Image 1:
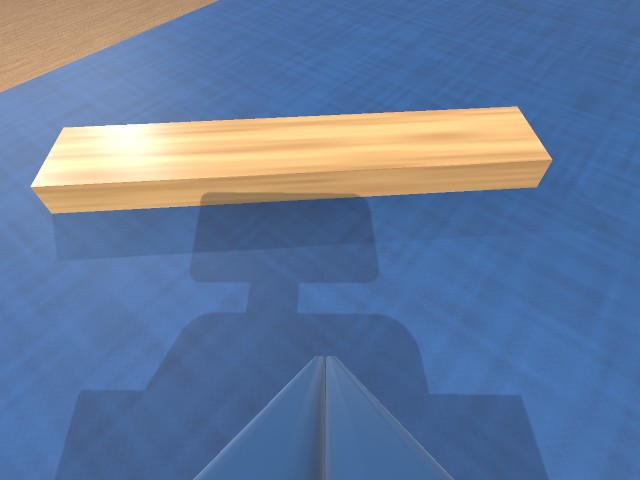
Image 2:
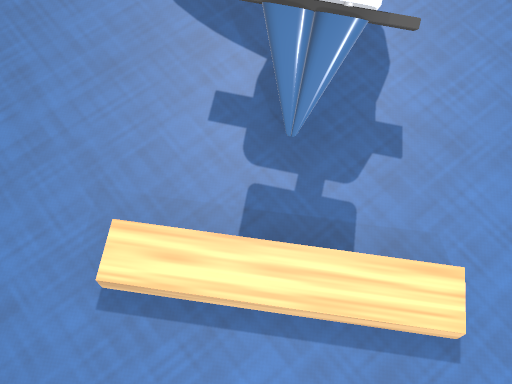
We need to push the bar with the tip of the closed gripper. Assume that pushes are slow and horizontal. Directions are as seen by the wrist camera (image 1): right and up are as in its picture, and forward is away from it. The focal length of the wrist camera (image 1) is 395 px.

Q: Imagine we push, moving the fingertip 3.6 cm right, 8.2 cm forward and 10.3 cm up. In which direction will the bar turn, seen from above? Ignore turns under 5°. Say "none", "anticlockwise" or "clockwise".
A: anticlockwise
